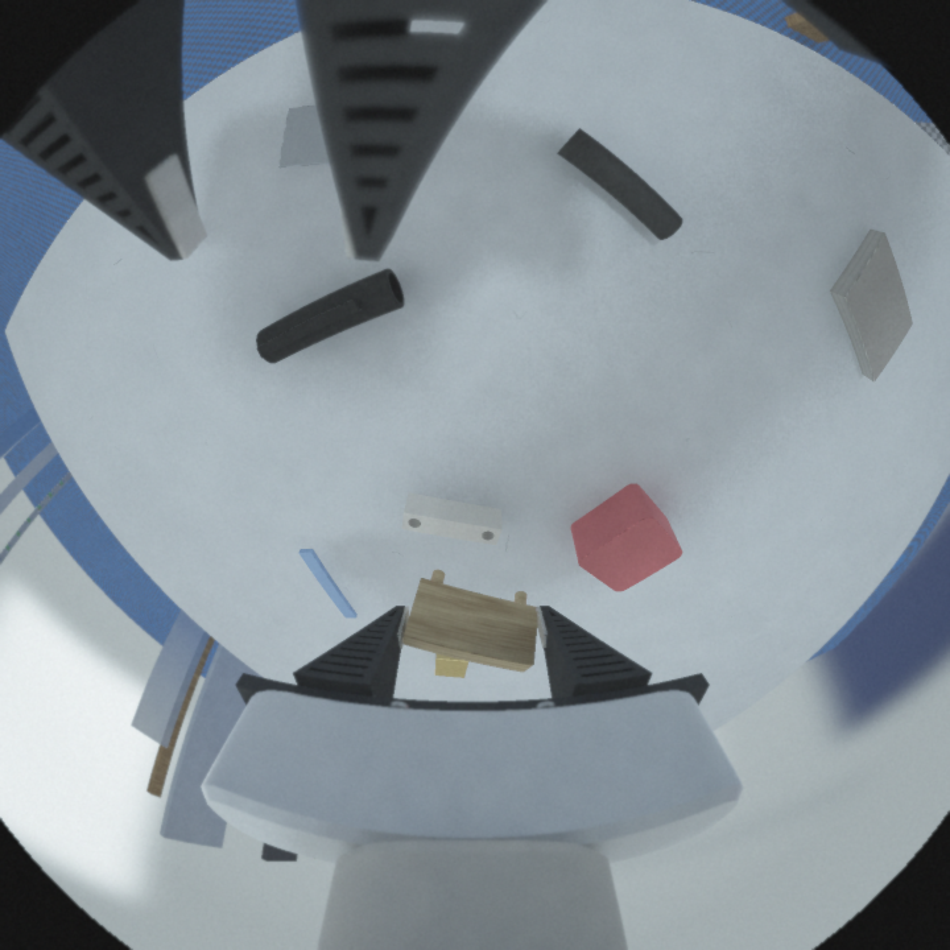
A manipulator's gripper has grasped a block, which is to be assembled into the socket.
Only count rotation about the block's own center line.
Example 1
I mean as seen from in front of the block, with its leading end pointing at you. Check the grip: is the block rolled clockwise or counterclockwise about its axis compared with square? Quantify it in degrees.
13° counterclockwise
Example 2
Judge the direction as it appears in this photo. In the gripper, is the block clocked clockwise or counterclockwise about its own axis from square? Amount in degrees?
13° clockwise
